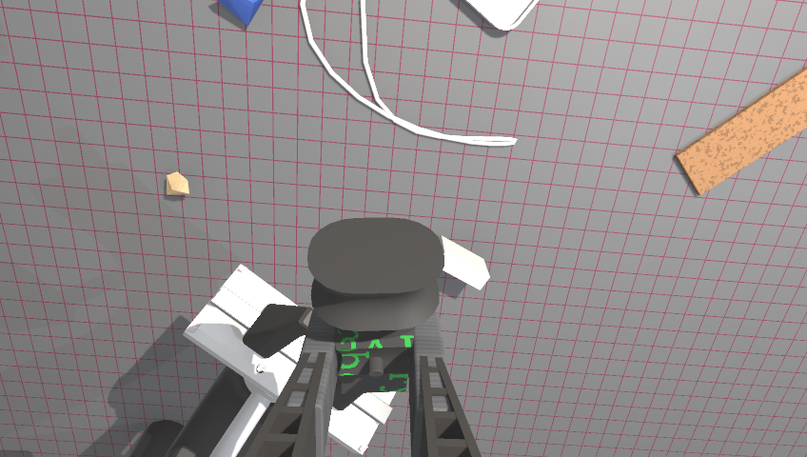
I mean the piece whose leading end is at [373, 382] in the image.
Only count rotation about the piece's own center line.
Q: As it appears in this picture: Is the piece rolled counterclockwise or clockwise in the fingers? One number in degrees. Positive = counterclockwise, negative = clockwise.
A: +5
